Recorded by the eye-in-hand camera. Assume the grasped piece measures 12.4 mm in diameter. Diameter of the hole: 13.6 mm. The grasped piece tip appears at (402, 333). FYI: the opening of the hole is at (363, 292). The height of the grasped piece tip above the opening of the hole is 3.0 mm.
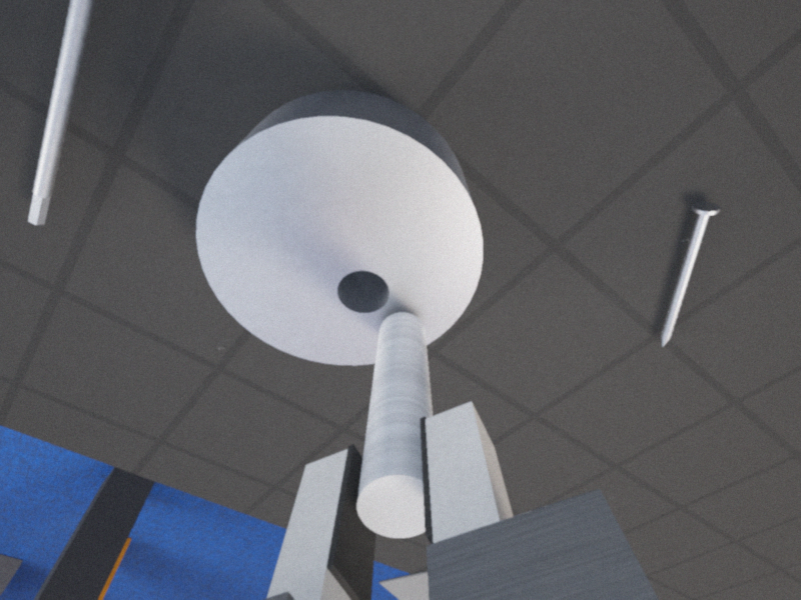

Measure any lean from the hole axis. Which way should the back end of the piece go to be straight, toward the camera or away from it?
Away from the camera, by 14°.
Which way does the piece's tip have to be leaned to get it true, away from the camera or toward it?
Toward
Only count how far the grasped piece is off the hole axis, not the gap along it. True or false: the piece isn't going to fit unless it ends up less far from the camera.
True
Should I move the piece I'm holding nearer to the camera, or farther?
I should move it nearer.
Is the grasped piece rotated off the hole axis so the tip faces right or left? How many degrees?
Right, 2 degrees
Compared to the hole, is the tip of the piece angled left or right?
Right.
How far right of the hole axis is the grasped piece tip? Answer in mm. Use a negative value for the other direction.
+10.8
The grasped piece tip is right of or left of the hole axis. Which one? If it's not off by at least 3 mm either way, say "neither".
Right
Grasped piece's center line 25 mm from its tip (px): (401, 383)
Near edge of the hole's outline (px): (363, 270)
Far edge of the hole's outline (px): (363, 313)
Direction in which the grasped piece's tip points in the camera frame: [0.01, -0.37, 0.93]
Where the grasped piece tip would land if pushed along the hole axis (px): (402, 326)
